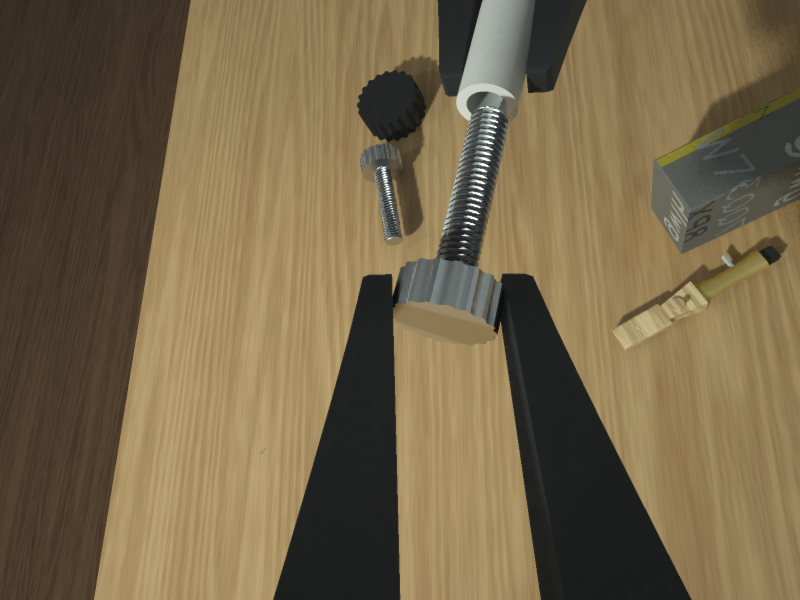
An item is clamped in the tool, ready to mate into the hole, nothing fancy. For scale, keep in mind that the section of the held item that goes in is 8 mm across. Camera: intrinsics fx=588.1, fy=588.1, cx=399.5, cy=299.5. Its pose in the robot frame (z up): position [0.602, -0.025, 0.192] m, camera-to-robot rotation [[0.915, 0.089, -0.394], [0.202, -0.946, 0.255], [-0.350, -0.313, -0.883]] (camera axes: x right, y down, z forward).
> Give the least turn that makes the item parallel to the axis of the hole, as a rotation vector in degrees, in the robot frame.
[0, 0, 0]

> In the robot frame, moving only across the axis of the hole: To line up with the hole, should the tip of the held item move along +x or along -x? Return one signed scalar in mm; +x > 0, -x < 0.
-1.9

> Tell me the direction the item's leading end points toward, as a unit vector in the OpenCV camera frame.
[0.24, -0.90, 0.35]

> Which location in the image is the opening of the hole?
(486, 106)

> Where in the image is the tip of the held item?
(490, 118)

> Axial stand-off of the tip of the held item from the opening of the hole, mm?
4.5 mm

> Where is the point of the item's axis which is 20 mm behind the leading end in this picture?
(470, 203)

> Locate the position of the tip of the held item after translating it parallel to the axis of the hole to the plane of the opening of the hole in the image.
(494, 100)

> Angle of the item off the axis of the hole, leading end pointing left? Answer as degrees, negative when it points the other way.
0

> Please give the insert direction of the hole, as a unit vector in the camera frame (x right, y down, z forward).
[0.24, -0.90, 0.35]

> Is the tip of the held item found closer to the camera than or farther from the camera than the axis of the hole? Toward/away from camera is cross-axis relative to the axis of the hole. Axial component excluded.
closer

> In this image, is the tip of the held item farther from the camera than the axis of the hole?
no

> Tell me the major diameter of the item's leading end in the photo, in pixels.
38

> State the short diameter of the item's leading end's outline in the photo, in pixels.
25

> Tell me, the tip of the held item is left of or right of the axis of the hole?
right

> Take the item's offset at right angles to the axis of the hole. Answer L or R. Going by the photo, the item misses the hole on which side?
R

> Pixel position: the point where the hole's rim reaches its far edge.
(483, 119)

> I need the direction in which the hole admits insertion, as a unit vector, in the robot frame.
[0.00, 0.99, -0.11]

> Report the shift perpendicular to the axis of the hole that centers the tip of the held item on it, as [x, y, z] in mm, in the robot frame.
[-1.9, -0.2, -1.5]

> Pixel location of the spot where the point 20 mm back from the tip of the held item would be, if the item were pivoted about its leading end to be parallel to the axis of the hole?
(470, 203)
